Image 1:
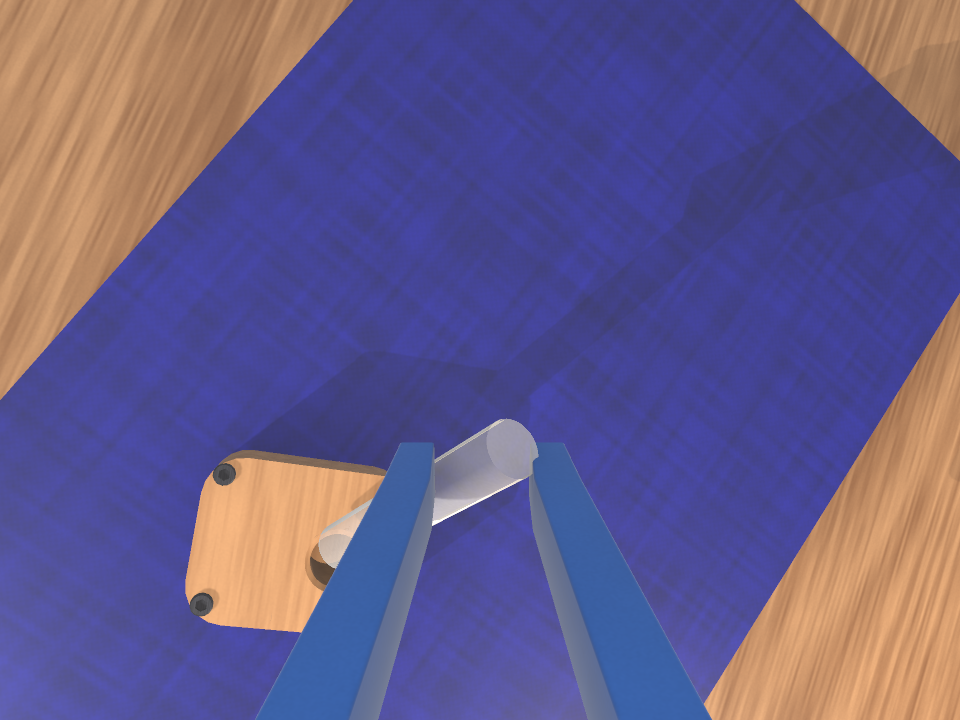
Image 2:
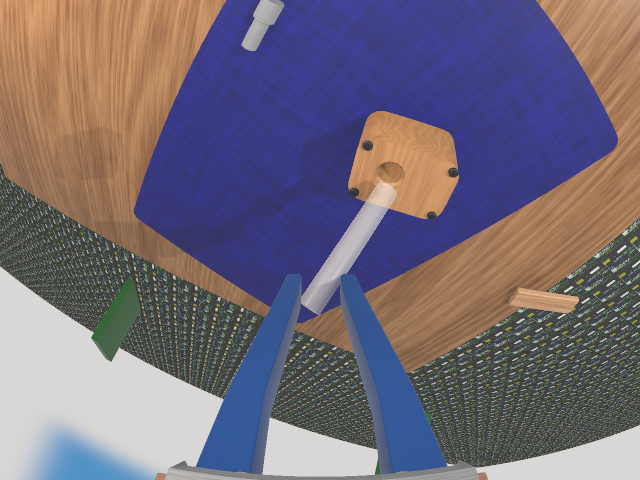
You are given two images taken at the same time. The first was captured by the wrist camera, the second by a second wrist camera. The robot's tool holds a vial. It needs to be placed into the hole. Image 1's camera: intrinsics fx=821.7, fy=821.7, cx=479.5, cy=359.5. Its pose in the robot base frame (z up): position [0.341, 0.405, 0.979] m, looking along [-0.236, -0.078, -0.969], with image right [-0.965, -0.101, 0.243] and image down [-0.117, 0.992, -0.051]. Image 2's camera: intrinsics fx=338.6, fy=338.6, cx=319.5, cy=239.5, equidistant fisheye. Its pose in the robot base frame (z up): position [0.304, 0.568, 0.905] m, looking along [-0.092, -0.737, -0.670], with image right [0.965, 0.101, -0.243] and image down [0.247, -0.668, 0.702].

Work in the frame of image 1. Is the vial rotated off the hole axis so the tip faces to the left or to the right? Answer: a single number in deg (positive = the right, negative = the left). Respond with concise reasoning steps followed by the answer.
Tip at [339, 546]
50 mm back along its center line: [426, 497]
If it were straight, that would be at [355, 583]
The difference has a component of 74.7 px to the right
At about 4.21 px/mm, that's 74.7 / 4.21 = 17.7 mm
Its rear end leans asin(17.7 / 50) = 21° that way, so its tip points to the left
So: -21
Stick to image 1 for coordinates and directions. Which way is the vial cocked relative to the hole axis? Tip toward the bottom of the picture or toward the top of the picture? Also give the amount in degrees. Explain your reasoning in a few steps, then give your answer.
Tip at [339, 546]
50 mm back along its center line: [426, 497]
If it were straight, that would be at [355, 583]
The difference has a component of 78.7 px toward the top of the picture
At about 4.27 px/mm, that's 78.7 / 4.27 = 18.4 mm
Its rear end leans asin(18.4 / 50) = 22° that way, so its tip points toward the bottom of the picture
So: 22 degrees down
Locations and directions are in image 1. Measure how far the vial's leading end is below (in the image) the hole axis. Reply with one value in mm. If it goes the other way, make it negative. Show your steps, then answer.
Tip at [339, 546], hole at [337, 561]
Gap along the axis ≈ 7.7 mm
Pushed straight in, it lands at [337, 542]
Its miss has a component of 19.0 px toward the top of the picture
Scale that way ≈ 3.4 px/mm
Offset = 19.0 / 3.4 = 5.6 mm
So: -5.6
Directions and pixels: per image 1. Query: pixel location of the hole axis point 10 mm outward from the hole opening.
[339, 567]
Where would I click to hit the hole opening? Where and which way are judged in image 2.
[390, 174]
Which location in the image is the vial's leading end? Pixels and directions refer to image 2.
[387, 188]
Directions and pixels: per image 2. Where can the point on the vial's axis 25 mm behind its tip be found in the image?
[367, 220]
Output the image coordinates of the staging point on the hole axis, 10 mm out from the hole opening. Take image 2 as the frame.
[388, 183]
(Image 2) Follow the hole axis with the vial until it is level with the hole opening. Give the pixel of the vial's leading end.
[388, 181]
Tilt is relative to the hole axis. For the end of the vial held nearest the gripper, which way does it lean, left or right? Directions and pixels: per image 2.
left
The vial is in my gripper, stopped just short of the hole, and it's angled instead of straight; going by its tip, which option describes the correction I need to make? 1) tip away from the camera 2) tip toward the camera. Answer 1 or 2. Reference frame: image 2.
1
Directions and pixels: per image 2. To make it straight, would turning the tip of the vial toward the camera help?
No
